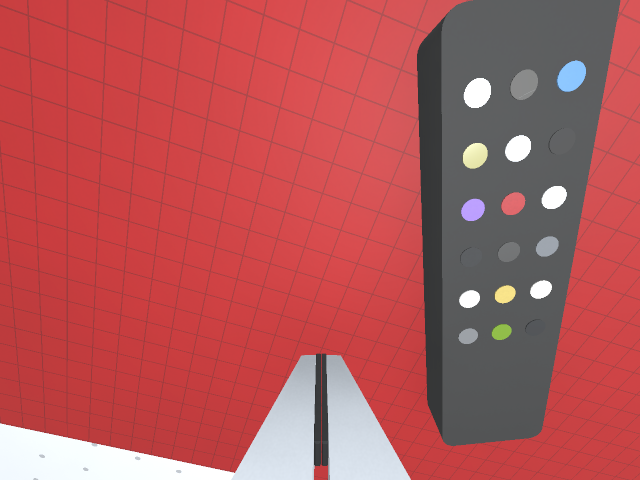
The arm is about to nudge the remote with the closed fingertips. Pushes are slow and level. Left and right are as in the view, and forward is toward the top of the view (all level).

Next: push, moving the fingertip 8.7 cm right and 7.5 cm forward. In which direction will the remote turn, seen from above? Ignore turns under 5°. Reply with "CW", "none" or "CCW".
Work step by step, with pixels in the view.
The push goes from (321, 362) to (593, 178).
In the view, it goes mostly right.
The center of mass is at (489, 272). Projected to the push's height, it's at (494, 276).
The push's line passes above the center of mass.
Pushing right, above the center of mass, turns it clockwise.
Answer: CW

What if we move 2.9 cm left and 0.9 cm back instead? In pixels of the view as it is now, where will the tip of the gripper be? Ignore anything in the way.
(254, 379)

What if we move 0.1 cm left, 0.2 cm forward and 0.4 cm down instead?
(318, 352)

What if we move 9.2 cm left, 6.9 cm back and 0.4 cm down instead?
(146, 460)

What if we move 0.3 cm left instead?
(314, 362)
